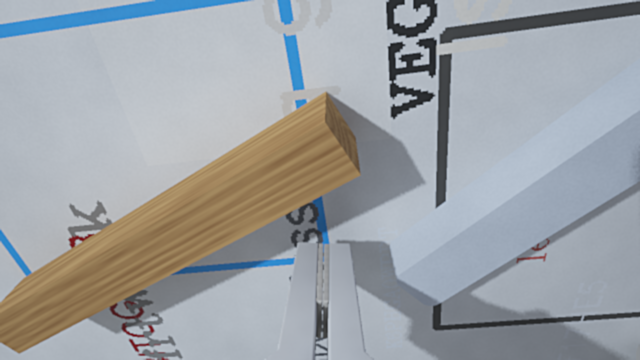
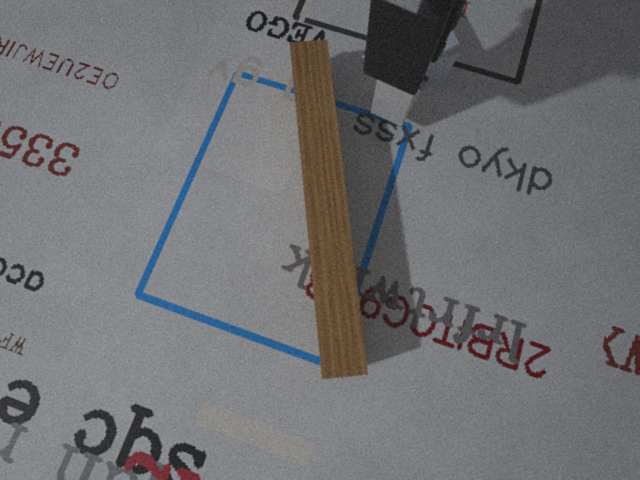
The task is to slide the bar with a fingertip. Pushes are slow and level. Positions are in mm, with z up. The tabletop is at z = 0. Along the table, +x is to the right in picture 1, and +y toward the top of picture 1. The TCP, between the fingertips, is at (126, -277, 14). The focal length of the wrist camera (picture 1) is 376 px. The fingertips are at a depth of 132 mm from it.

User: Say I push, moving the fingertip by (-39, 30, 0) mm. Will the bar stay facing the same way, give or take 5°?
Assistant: No.
